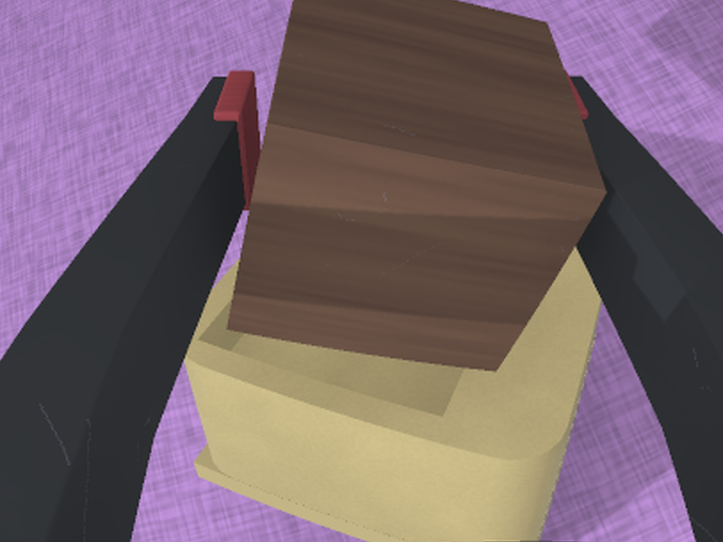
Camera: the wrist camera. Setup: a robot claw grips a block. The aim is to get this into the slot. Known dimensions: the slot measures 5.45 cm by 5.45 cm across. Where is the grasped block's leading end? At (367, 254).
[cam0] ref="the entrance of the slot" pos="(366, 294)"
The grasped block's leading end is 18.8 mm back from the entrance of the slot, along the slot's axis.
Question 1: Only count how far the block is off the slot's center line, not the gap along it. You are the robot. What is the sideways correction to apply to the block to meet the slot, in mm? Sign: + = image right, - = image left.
-0.7 mm
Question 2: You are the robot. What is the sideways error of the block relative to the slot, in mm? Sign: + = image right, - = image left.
+0.7 mm
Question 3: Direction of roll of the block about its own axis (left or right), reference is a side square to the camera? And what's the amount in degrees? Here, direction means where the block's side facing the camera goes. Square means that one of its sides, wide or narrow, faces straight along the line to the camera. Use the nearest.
Right, 13°
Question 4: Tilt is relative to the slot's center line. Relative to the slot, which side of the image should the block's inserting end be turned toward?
Right
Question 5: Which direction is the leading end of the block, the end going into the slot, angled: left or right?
left
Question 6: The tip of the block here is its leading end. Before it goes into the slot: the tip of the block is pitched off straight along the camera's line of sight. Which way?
Away from the lens
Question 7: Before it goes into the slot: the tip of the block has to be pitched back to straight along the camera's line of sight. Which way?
Toward the lens
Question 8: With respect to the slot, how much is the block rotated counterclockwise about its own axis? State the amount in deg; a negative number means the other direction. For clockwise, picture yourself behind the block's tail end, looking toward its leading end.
23
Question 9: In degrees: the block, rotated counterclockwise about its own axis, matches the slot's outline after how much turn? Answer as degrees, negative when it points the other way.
-23
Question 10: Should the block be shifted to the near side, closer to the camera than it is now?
No
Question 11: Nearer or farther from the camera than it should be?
nearer
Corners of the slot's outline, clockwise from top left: (311, 203), (515, 247), (442, 416), (197, 339)
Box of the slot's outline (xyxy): [197, 203, 515, 416]
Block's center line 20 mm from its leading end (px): (393, 181)
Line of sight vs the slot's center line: 48°
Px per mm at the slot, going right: 4.5
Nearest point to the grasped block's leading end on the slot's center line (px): (363, 227)
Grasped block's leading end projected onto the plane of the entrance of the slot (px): (370, 321)
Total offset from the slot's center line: 8.9 mm
